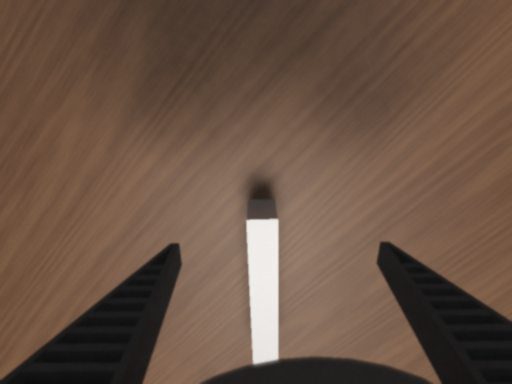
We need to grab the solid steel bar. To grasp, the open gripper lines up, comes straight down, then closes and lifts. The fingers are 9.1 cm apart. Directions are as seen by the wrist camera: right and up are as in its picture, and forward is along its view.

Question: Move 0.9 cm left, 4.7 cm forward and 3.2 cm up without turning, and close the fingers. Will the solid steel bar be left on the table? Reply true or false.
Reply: true

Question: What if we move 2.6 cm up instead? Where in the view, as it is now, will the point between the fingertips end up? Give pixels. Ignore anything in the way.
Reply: [279, 197]

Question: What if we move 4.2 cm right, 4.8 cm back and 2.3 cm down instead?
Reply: [424, 355]

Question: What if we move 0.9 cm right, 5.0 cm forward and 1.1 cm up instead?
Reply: [288, 220]

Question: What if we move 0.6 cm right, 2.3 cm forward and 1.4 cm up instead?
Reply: [288, 218]
